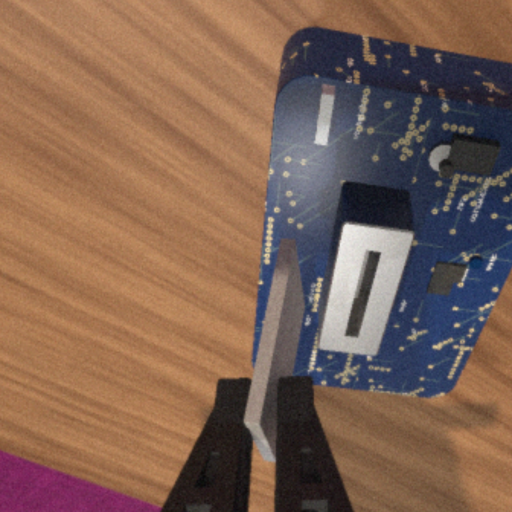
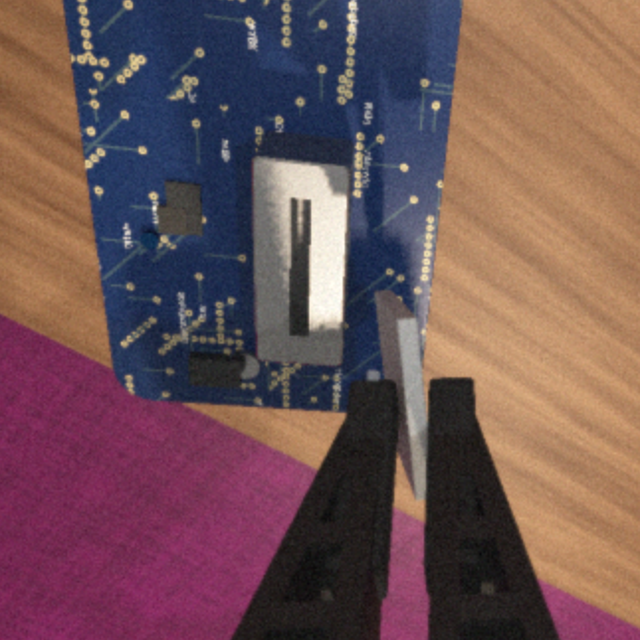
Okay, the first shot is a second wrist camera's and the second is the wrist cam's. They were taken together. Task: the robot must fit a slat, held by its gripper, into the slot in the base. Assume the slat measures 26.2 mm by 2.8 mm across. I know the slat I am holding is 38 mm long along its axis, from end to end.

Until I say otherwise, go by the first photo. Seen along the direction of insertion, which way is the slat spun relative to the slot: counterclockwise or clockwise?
It's spun counterclockwise.
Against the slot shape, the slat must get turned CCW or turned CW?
CW
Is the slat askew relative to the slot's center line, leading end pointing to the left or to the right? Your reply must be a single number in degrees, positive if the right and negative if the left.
7
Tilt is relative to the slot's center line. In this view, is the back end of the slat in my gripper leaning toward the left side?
Yes
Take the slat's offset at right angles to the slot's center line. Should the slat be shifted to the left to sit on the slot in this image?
No
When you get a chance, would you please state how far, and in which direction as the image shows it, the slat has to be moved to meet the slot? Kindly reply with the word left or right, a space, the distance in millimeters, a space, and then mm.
right 15.3 mm
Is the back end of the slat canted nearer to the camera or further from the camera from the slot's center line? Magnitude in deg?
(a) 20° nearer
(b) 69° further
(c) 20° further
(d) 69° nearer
c
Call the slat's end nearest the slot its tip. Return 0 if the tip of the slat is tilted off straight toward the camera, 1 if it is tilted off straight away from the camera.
0
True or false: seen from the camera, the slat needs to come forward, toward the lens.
False
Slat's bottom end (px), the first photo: (294, 274)
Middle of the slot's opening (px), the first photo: (361, 296)
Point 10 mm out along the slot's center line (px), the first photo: (362, 326)
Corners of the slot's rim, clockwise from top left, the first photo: (365, 249), (381, 252), (358, 337), (344, 335)
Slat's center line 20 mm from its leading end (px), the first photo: (277, 361)
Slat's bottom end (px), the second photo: (390, 362)
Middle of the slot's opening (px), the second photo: (299, 271)
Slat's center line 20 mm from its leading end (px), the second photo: (402, 385)
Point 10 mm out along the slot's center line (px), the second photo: (294, 295)
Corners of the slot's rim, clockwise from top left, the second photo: (290, 197), (311, 199), (308, 337), (289, 335)
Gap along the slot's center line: 9.8 mm
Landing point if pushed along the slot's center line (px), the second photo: (390, 336)
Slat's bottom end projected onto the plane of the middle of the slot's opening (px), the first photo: (296, 245)
